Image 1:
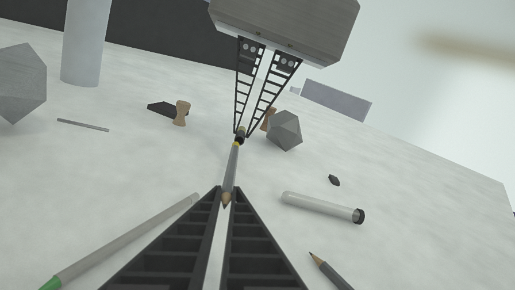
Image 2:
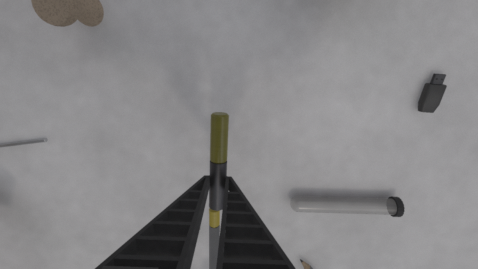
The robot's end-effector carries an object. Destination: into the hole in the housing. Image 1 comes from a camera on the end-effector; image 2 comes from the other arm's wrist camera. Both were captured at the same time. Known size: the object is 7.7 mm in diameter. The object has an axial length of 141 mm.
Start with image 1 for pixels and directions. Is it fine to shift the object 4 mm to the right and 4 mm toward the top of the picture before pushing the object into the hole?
Yes. It's already straight, so go ahead.
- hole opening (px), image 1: (239, 140)
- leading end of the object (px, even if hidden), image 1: (235, 144)
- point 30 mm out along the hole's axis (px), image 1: (237, 147)
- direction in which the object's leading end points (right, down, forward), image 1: [-0.04, -0.24, 0.97]
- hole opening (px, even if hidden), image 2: (217, 206)
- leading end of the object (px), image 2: (214, 208)
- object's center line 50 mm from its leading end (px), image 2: (214, 265)
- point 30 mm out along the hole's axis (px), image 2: (216, 242)
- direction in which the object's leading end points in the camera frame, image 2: [0.03, -0.96, -0.29]
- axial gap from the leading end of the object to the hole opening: 4 mm
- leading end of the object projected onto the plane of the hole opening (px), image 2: (214, 202)
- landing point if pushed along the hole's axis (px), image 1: (236, 143)
